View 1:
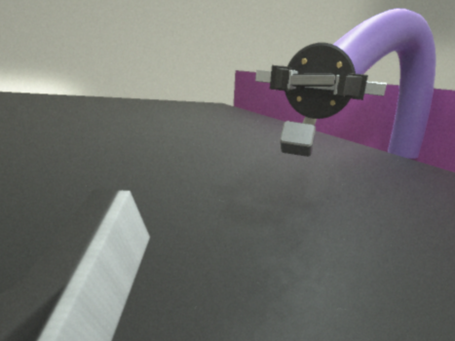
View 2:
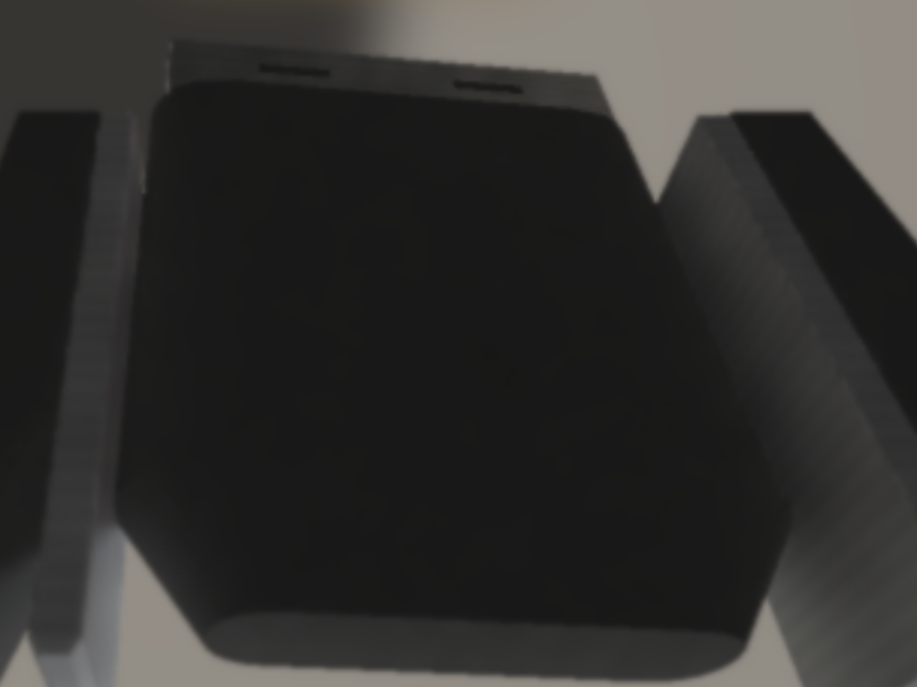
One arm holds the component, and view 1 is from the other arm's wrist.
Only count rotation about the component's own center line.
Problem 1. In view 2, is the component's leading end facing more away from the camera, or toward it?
away

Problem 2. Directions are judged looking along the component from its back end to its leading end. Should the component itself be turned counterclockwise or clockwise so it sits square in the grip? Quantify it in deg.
counterclockwise, 6°
